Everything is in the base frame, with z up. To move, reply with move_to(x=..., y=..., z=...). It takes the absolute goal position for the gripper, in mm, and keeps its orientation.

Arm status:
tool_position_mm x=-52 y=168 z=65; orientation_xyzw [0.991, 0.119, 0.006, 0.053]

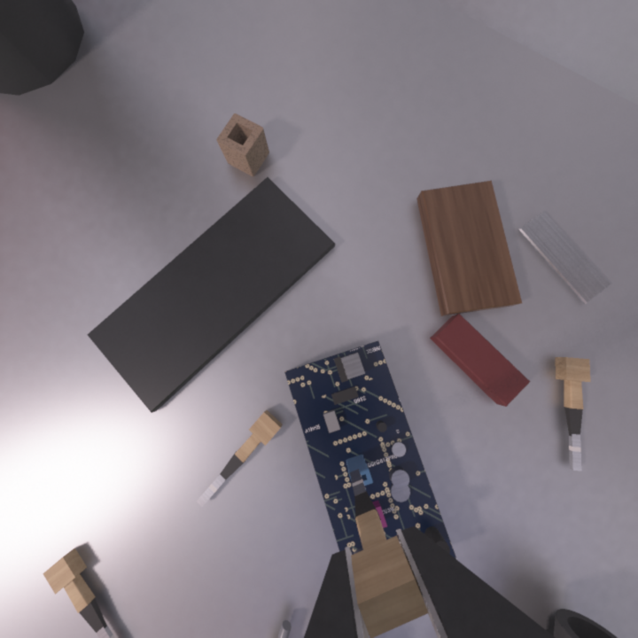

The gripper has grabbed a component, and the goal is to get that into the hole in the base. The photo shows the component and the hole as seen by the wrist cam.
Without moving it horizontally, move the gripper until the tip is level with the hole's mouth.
move_to(x=-52, y=168, z=65)

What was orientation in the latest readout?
[0.991, 0.119, 0.006, 0.053]
